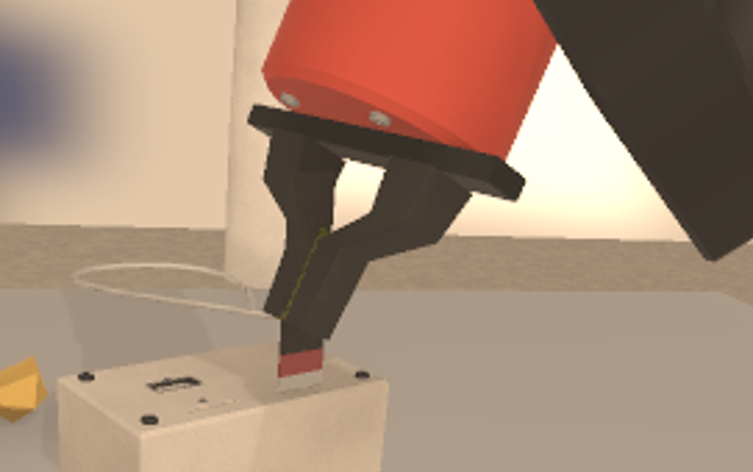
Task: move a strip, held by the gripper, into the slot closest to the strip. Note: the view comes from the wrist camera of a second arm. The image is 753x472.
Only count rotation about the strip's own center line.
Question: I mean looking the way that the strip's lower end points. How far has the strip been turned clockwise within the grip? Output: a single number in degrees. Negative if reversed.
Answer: 0.0
